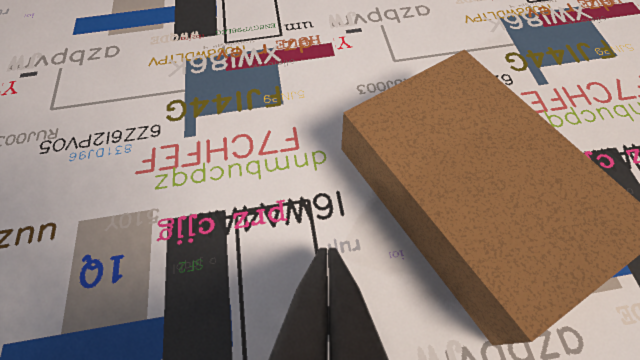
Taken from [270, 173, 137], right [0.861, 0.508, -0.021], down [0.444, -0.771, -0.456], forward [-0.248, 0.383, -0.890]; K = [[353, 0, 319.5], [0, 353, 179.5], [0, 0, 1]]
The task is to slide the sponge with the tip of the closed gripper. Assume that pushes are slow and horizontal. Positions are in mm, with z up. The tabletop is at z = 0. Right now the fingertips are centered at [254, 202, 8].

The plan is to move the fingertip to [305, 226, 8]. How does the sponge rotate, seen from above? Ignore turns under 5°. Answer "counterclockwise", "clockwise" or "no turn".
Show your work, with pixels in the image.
The push goes from [327, 258] to [486, 273].
In the image, it goes mostly right.
The center of mass is at [477, 182]. Projected to the push's height, it's at [472, 187].
The push's line passes below the center of mass.
Pushing right, below the center of mass, turns it counterclockwise.
Answer: counterclockwise

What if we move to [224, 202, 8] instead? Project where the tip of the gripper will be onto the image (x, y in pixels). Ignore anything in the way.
[262, 220]

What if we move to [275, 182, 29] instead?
[358, 342]

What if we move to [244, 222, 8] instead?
[332, 204]

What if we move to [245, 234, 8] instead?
[348, 180]
